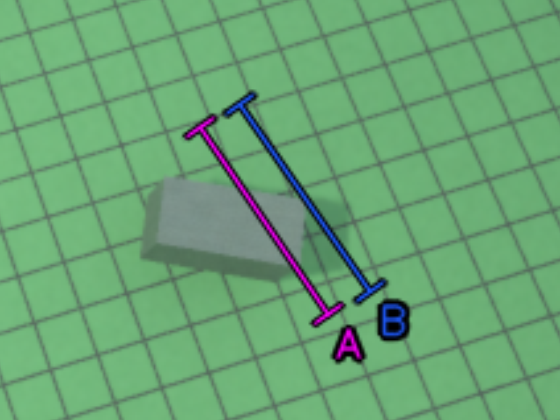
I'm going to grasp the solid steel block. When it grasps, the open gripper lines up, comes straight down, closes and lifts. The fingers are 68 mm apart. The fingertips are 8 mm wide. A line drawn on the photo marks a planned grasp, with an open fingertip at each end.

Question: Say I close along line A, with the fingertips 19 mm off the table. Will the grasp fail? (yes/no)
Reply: no
